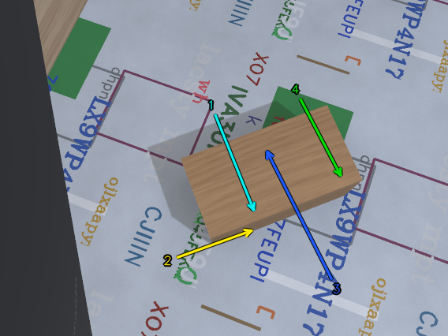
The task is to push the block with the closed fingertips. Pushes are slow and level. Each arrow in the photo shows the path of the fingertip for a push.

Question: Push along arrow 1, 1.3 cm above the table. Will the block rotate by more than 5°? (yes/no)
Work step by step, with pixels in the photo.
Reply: The push goes from (215, 115) to (253, 209).
In the photo, it goes mostly down.
The center of mass is at (268, 178).
The push's line passes left of the center of mass.
Pushing down, left of the center of mass, turns it counterclockwise.
Answer: yes
